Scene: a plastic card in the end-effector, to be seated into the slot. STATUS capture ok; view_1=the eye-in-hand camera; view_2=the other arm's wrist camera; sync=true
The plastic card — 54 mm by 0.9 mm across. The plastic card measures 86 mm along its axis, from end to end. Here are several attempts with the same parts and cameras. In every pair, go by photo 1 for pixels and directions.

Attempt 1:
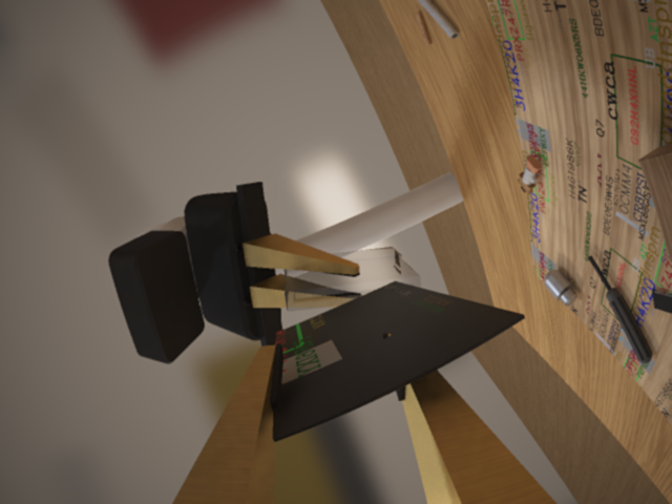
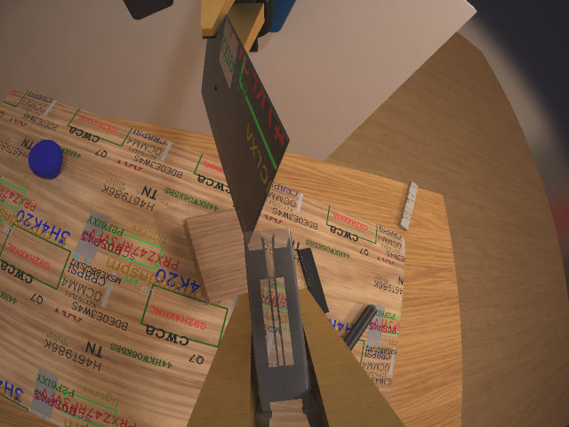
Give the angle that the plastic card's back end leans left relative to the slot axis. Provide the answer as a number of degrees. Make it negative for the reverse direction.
-7

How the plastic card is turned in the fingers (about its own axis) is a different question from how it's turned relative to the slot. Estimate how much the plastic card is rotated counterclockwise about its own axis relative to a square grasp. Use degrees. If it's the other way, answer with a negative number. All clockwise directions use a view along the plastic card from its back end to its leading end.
17

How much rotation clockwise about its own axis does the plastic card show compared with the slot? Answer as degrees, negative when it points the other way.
-16

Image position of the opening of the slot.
[354, 293]

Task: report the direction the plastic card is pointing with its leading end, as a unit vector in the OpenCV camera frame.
[-0.15, 0.00, 0.99]

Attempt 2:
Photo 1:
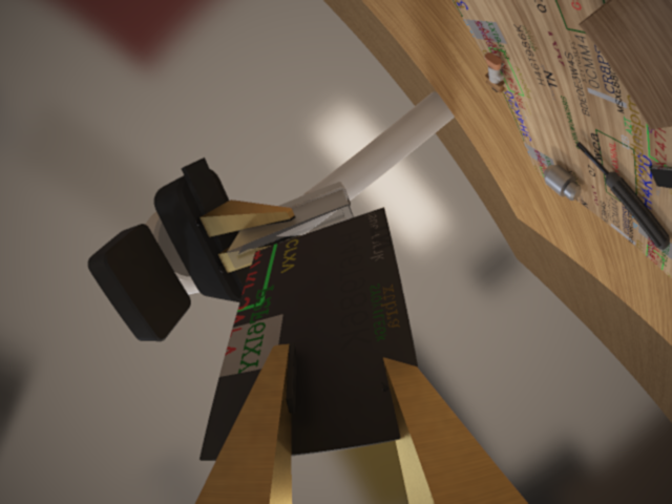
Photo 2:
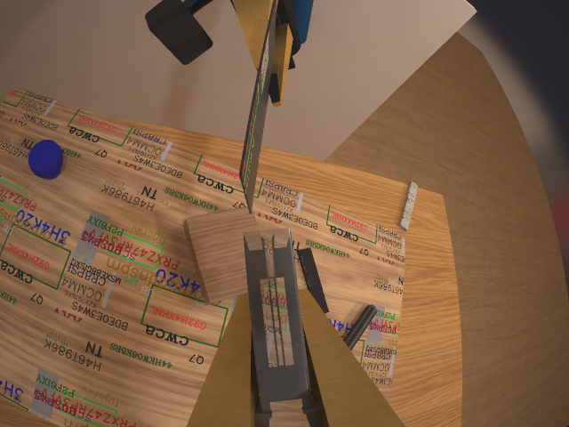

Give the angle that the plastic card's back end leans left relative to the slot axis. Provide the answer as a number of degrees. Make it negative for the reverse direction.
2

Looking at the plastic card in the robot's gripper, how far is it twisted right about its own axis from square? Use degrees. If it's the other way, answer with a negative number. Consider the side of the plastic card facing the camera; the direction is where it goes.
-19

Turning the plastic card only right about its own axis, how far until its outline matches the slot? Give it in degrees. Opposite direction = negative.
2

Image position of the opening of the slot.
[289, 237]

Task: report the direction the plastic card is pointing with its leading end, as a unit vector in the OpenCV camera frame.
[0.00, -0.58, 0.81]
